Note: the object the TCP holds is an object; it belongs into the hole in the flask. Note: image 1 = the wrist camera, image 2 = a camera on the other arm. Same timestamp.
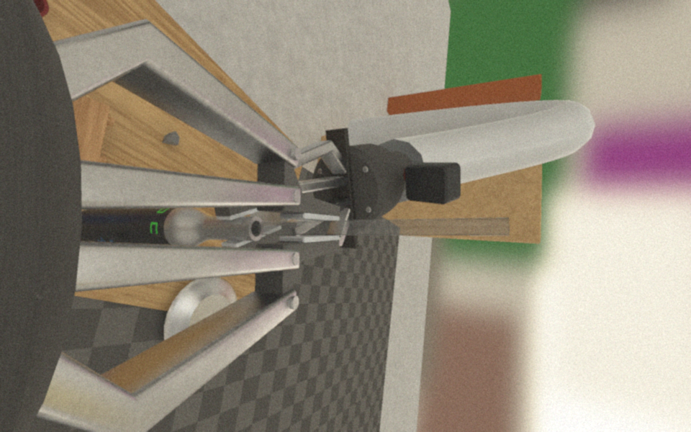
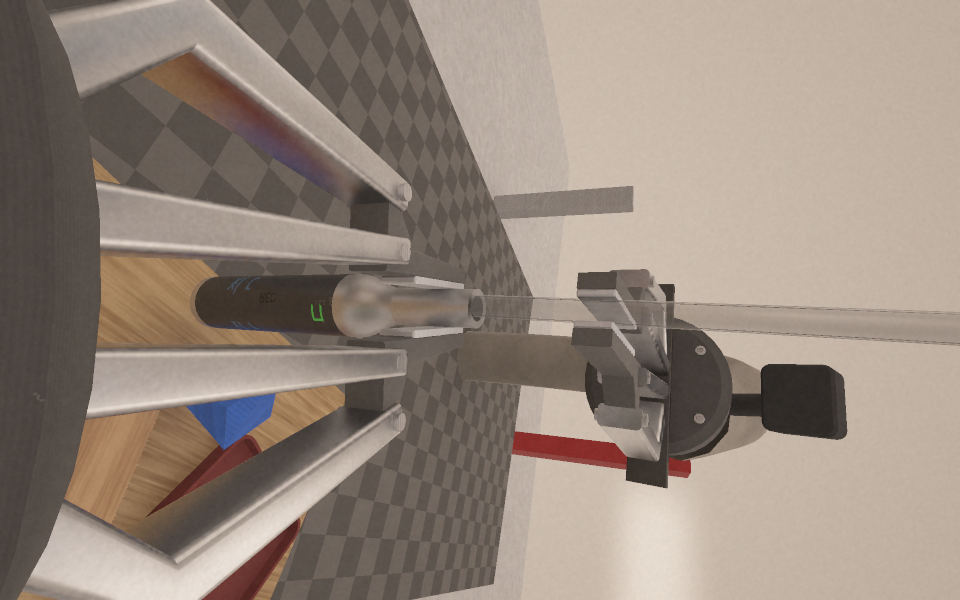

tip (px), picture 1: (262,228)
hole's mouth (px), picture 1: (256,228)
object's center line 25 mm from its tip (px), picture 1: (302,228)
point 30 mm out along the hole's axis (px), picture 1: (306,229)
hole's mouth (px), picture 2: (477,308)
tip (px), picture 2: (476,305)
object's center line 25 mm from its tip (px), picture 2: (550,309)
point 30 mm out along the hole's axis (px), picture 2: (565,310)
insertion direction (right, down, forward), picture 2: [-0.89, -0.01, 0.45]
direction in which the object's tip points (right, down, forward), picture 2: [-0.90, -0.04, 0.44]
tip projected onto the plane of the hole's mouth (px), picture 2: (472,305)
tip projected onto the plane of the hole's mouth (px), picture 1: (260,228)
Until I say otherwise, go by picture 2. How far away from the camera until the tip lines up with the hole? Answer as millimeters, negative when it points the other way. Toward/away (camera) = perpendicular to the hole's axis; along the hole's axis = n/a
3.4
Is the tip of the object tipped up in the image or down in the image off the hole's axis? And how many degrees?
up, 1 deg
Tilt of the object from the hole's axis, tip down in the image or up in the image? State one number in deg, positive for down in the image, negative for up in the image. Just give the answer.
-1
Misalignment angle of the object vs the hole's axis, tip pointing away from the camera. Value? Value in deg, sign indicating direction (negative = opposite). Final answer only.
-1
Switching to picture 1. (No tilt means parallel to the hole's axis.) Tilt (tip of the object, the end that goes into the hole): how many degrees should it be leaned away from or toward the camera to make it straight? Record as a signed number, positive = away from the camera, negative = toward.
-2°
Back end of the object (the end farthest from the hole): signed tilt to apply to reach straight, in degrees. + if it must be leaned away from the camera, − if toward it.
2°
